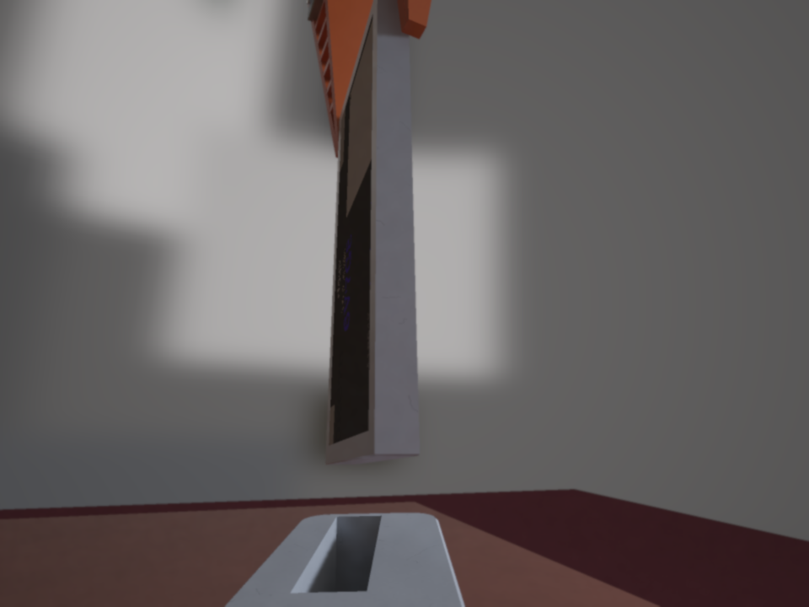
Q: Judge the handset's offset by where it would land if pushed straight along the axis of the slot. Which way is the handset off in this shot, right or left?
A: It's off to the right.
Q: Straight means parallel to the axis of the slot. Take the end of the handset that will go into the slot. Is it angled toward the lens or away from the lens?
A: Toward the lens
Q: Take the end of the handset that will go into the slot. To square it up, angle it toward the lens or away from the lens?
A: Away from the lens
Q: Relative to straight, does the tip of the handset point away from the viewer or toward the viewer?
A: toward
